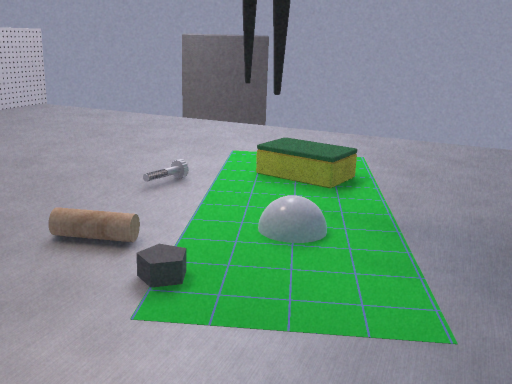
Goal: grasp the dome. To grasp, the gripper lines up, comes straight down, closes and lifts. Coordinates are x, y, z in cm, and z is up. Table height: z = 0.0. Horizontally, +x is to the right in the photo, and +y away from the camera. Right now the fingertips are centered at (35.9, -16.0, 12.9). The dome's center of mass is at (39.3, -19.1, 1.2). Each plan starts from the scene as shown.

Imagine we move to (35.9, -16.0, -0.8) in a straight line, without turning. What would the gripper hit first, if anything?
The dome

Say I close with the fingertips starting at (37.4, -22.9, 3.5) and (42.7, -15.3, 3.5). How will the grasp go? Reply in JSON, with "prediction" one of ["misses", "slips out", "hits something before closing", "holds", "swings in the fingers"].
{"prediction": "misses"}

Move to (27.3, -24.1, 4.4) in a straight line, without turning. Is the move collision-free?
Yes.

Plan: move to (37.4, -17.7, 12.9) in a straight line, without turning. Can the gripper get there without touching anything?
Yes
